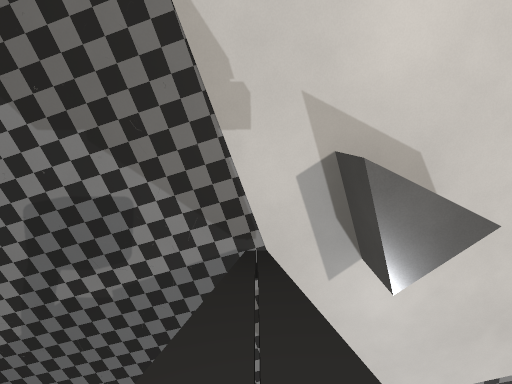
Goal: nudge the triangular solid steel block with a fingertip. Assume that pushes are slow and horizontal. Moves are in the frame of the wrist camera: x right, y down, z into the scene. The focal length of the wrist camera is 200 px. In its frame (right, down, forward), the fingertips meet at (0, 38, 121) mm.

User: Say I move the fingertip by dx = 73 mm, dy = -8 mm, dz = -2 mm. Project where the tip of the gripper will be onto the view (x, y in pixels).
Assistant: (378, 241)

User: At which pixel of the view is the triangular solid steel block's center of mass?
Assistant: (397, 217)

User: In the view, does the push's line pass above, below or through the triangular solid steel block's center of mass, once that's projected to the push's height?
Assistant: Below it

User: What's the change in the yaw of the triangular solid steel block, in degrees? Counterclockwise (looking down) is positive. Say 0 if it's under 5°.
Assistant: 37

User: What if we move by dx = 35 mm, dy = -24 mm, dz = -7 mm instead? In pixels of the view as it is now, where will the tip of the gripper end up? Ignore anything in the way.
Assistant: (317, 216)

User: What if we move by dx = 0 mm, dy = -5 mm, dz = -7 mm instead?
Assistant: (256, 250)
